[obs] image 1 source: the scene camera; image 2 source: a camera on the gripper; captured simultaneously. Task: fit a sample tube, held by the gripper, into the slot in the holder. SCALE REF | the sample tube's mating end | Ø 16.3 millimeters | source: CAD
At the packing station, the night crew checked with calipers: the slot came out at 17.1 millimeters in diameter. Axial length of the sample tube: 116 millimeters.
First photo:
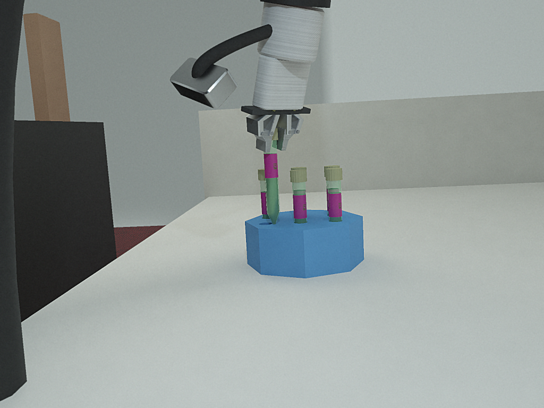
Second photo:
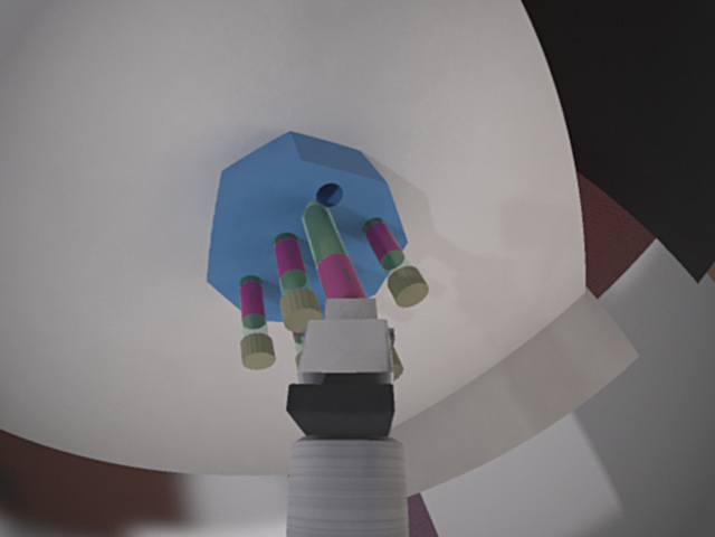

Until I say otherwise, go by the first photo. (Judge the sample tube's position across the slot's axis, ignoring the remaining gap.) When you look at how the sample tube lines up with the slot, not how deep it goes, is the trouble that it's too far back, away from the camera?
No

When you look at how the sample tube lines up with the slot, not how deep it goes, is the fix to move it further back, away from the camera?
Yes

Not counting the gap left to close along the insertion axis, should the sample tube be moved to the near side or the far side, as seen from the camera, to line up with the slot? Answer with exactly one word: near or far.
far

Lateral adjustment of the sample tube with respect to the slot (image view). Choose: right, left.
Left

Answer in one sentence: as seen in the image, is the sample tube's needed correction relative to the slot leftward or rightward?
Its needed correction is leftward.

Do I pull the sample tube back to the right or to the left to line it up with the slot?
left
